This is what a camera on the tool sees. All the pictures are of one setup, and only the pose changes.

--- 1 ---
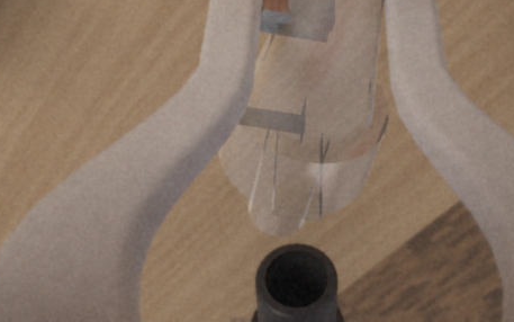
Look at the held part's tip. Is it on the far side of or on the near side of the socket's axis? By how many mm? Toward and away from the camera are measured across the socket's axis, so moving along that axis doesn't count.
2.8 mm to the far side
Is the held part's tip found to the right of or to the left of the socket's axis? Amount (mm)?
2.6 mm left
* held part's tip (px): [276, 212]
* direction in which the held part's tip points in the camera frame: [-0.18, 0.77, 0.61]

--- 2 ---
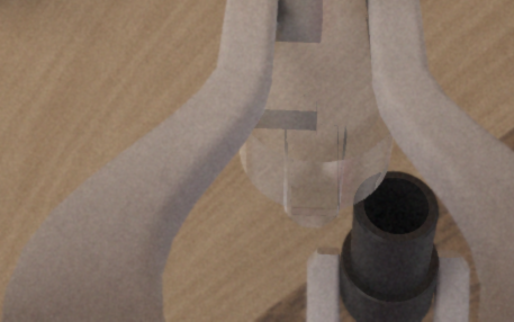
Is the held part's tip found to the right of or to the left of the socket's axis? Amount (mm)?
12.3 mm left
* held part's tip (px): [311, 203]
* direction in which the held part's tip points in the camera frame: [-0.01, 0.75, 0.66]

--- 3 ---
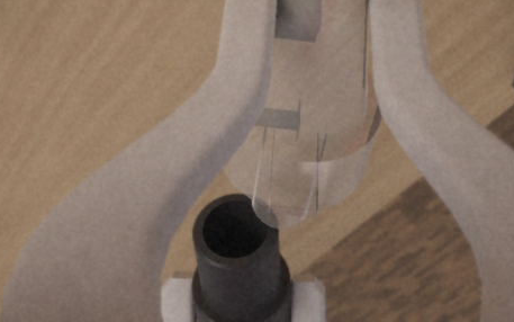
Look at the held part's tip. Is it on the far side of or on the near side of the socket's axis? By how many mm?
2.1 mm to the far side
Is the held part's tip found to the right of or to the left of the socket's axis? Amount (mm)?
6.7 mm right
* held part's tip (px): [280, 204]
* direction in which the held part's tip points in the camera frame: [-0.13, 0.75, 0.64]
